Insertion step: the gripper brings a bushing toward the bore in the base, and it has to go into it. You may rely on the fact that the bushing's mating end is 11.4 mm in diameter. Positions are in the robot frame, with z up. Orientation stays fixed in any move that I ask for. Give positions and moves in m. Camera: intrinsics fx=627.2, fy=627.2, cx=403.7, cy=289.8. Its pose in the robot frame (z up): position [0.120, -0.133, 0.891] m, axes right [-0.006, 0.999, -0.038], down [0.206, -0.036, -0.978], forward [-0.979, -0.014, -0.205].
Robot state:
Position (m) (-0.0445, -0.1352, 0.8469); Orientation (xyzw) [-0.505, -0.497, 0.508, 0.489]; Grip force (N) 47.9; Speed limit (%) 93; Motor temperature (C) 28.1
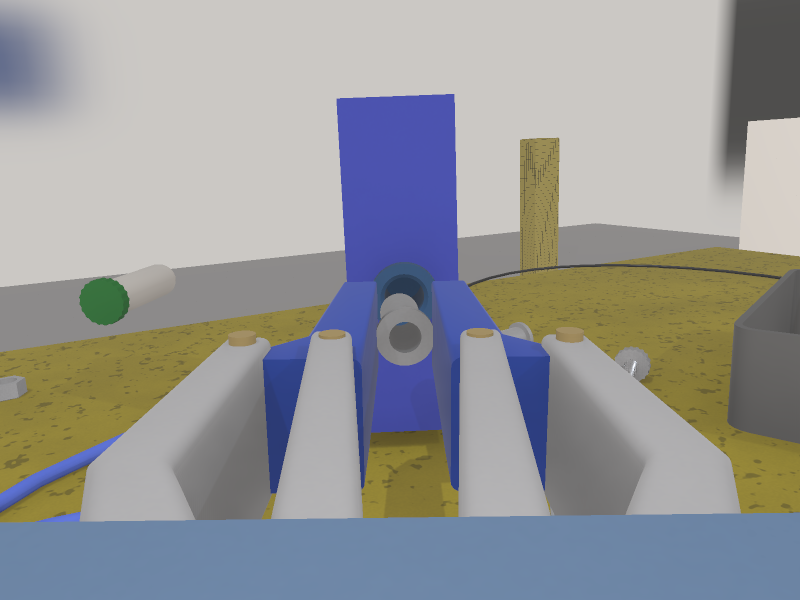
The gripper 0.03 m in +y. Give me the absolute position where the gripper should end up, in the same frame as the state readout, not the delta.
(-0.0445, -0.1052, 0.8469)
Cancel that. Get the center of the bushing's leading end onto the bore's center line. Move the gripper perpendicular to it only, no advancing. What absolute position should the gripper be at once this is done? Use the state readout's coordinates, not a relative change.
(-0.0445, -0.1334, 0.8495)
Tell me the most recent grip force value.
47.9 N
